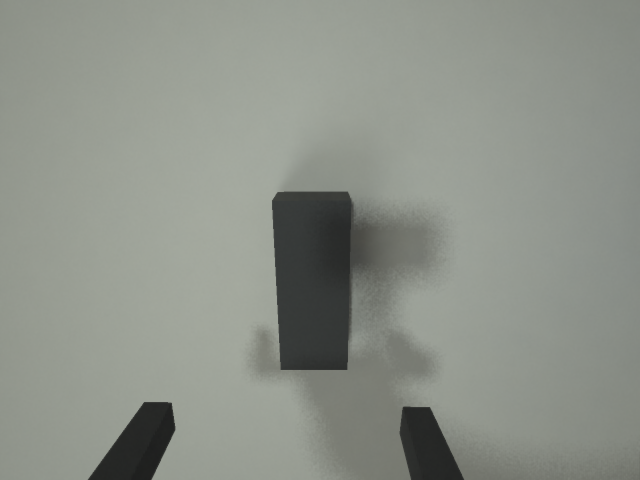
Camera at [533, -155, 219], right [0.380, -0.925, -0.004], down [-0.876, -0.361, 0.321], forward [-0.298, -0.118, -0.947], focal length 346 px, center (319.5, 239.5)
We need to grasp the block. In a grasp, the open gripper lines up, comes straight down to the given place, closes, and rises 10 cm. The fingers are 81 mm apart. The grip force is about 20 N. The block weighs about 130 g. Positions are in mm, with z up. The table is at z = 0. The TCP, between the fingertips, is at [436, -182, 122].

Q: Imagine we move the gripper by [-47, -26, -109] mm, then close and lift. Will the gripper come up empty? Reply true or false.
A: false

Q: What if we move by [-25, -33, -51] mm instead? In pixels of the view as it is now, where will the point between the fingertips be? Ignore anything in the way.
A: [337, 393]

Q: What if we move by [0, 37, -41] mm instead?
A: [219, 321]

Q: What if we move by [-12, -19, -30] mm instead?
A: [323, 397]

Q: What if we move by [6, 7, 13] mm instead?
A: [269, 431]

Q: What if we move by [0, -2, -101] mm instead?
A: [305, 291]

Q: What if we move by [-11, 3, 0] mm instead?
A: [270, 437]

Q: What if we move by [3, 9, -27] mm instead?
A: [275, 355]
